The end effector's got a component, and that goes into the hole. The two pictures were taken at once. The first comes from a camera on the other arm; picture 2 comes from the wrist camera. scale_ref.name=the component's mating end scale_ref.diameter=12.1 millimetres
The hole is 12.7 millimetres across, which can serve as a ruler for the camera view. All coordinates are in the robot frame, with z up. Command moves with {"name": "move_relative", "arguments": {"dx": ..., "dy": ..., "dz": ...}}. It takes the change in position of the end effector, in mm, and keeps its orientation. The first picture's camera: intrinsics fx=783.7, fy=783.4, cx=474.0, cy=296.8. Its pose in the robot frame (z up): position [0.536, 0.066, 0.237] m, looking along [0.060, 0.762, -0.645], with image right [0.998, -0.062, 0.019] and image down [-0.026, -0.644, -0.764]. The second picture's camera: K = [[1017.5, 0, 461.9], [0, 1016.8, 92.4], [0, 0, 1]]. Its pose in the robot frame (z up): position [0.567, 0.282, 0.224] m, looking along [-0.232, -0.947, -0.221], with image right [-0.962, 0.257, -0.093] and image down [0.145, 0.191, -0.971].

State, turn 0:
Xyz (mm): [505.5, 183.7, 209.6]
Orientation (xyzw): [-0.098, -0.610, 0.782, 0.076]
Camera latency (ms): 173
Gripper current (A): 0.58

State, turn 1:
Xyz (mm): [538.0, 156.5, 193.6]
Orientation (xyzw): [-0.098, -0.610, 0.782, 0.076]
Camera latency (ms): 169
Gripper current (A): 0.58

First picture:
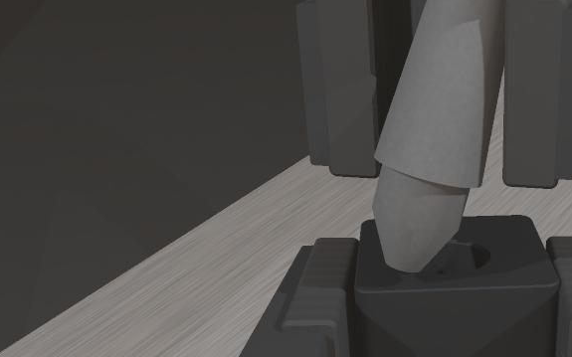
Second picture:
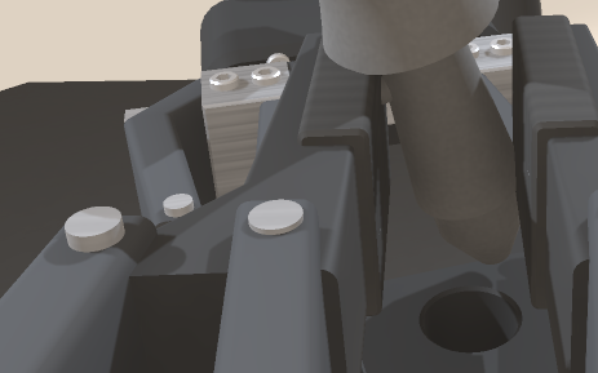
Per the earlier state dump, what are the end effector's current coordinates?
[538.0, 156.5, 193.6]
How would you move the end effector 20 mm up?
{"name": "move_relative", "arguments": {"dx": 0.0, "dy": 0.0, "dz": 20.0}}
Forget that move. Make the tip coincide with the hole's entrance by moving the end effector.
{"name": "move_relative", "arguments": {"dx": 6.3, "dy": 8.7, "dz": -5.0}}
